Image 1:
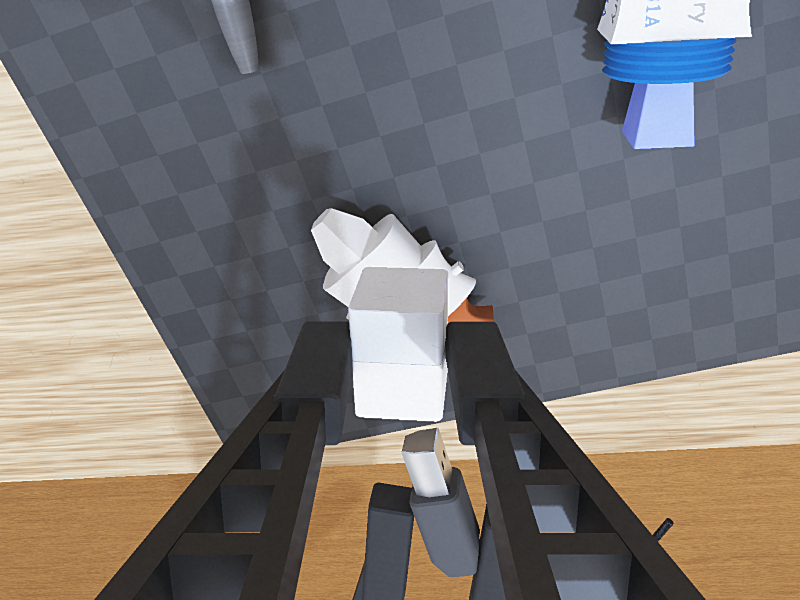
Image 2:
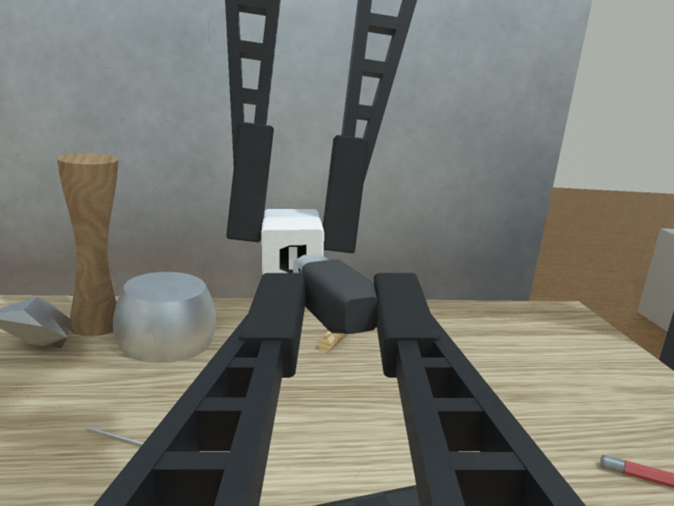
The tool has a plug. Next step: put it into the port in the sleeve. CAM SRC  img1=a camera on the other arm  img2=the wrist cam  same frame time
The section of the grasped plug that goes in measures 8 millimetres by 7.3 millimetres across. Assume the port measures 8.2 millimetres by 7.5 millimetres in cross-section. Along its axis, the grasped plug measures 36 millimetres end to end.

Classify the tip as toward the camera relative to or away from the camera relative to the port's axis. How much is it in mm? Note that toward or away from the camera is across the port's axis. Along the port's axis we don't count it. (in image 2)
0.3 mm toward
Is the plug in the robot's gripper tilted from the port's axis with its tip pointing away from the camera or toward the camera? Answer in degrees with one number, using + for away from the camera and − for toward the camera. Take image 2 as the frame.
0.6
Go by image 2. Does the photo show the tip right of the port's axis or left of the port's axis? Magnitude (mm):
3.3 mm right
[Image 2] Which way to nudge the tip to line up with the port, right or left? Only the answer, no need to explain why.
Left
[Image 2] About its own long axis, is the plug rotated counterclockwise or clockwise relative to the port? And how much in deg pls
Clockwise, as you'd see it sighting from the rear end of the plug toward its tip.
1.3° counterclockwise
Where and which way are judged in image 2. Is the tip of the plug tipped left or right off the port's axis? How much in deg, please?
15.8° left
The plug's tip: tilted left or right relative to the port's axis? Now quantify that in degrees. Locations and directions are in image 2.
15.8° left
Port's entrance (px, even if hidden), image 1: [403, 393]
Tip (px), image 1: [419, 440]
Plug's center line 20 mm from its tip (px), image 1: [444, 512]
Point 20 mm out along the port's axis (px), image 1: [405, 468]
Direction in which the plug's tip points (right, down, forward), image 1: [-0.29, -0.87, -0.40]
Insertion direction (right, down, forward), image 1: [-0.02, -0.88, -0.48]
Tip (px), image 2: [306, 269]
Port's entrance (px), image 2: [292, 259]
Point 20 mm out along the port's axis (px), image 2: [294, 283]
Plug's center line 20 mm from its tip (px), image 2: [334, 292]
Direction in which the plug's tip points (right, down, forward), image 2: [-0.36, -0.23, 0.90]
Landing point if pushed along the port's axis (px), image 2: [304, 256]
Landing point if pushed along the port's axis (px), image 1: [418, 396]
